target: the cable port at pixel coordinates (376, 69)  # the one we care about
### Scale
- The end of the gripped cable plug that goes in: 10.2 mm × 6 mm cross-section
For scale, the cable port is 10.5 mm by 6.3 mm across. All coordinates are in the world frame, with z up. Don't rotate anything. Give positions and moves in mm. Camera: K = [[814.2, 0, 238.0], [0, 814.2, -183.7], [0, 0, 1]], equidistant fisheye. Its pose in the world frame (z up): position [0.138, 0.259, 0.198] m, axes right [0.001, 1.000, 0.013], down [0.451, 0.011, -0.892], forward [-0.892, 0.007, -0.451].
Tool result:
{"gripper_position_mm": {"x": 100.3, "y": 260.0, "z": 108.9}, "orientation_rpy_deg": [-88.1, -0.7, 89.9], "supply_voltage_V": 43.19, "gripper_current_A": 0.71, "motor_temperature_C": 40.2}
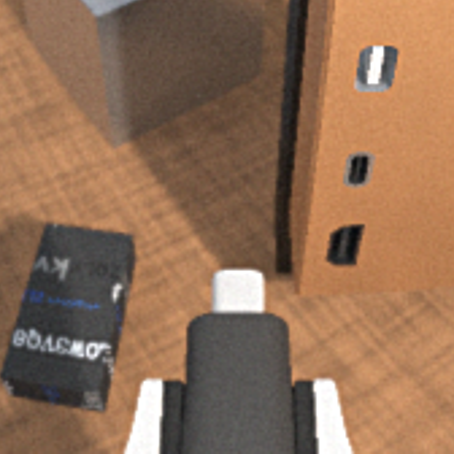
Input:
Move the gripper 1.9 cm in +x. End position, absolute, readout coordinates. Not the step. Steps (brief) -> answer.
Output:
Now at {"x": 100.3, "y": 260.0, "z": 108.9}
Move by {"x": 19.0, "y": 0.0, "z": 0.0}
x: 100.3 + 19.0 = 119.3
y: 260.0 + 0.0 = 260.0
z: 108.9 + 0.0 = 108.9
=> {"x": 119.3, "y": 260.0, "z": 108.9}
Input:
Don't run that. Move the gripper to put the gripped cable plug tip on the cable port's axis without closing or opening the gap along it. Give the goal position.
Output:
{"x": 100.3, "y": 282.4, "z": 108.5}
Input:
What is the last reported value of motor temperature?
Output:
40.2 C
